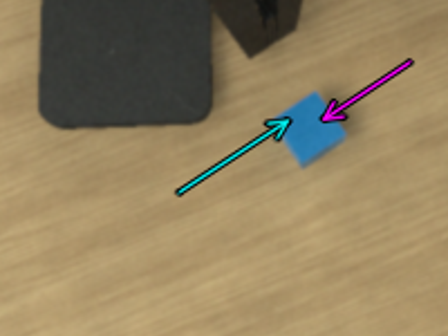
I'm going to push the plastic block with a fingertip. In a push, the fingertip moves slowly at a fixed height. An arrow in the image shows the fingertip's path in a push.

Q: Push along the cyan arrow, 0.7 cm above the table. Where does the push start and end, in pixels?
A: From (179, 192) to (287, 121)

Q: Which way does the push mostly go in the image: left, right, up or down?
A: right

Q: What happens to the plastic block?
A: It slides, and turns clockwise by about 40° (seen from above).
